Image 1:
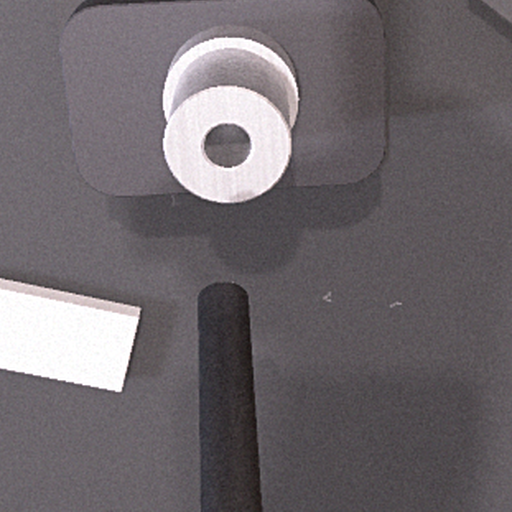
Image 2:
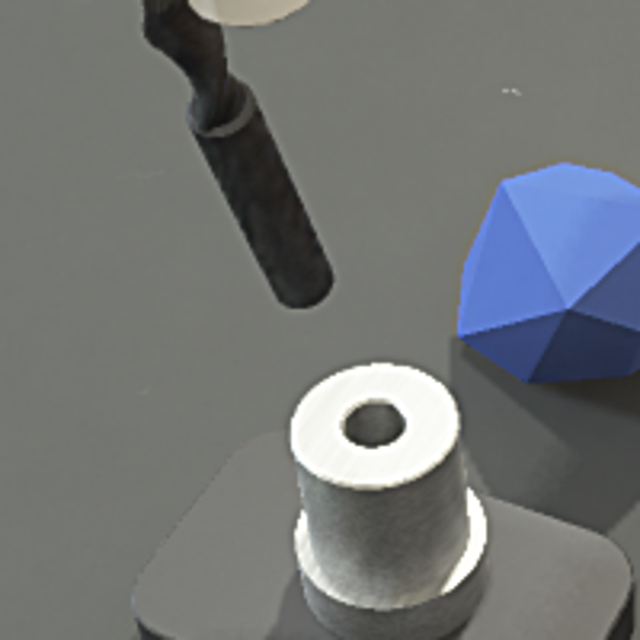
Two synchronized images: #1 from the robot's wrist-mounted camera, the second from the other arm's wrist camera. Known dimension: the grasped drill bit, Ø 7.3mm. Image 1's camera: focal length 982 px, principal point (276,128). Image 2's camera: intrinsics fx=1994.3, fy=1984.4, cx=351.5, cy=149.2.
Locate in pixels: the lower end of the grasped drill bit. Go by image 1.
(222,295)
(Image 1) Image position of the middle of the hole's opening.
(227,147)
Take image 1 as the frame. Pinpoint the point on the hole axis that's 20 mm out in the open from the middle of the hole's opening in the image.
(224,198)
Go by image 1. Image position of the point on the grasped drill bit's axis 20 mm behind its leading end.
(227,414)
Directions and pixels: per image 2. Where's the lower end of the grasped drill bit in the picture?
(304,285)
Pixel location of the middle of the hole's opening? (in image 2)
(374,422)
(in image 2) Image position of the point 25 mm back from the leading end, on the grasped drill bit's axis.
(249,168)
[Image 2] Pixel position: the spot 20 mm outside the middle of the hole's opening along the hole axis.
(358,310)
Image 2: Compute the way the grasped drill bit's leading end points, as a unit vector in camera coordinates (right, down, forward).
[0.22, 0.55, 0.81]
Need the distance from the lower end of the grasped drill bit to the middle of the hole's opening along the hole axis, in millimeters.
32.2 mm
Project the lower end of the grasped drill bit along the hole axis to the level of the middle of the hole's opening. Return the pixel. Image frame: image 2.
(335,471)
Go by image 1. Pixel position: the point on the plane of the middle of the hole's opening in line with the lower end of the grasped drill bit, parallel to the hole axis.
(228,196)
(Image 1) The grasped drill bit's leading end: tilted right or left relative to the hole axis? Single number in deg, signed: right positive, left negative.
-4
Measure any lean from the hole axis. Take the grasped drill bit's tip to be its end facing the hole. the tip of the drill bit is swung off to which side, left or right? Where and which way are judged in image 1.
left
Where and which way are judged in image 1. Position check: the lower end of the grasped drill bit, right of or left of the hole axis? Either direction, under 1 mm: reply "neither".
neither
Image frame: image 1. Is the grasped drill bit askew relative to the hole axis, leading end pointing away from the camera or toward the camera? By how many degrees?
toward, 17 degrees
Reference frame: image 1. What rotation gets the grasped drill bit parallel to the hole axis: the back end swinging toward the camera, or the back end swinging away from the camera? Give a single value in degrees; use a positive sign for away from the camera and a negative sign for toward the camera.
-17
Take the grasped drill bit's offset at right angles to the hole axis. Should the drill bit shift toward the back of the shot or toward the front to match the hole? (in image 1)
Toward the front
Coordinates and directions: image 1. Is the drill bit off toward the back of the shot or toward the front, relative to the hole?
Toward the back
